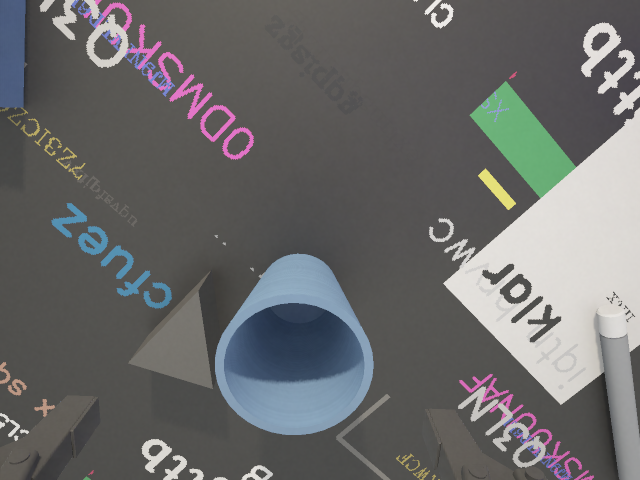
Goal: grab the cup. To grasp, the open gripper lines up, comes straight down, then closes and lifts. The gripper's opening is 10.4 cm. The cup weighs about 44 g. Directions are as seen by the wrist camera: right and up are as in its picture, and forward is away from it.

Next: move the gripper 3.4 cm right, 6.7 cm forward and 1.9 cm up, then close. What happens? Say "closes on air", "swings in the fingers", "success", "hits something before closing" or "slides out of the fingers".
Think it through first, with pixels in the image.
Open fingertips: [242, 315] and [463, 325]
Their height above the table: 4.2 cm
Way in: a finger hits the cup at [228, 346].
Answer: hits something before closing
